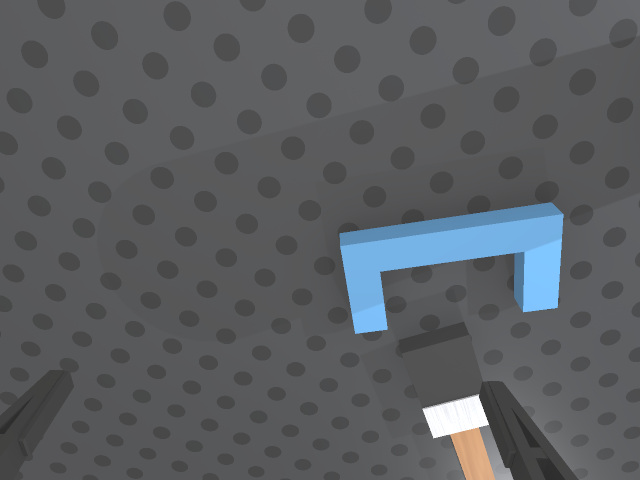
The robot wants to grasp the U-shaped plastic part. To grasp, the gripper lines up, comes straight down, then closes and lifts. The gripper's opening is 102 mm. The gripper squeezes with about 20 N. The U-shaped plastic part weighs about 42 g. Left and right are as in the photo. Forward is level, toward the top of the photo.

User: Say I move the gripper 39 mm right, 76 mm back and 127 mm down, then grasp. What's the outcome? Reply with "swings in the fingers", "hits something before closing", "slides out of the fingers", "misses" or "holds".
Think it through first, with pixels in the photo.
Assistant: Open fingertips: (281, 320) and (466, 325)
Their height above the table: 10 mm
Way in: clear.
The fingers overlap it by 5 mm from their tips.
Width at the pads: 18 mm
Once gripped, the pads press on it about 5° from head-on.
Weight: about 42 g
Center of mass: (448, 258), 56 mm horizontally from the middle of where it's gripped
The pads can hold that.
Answer: holds
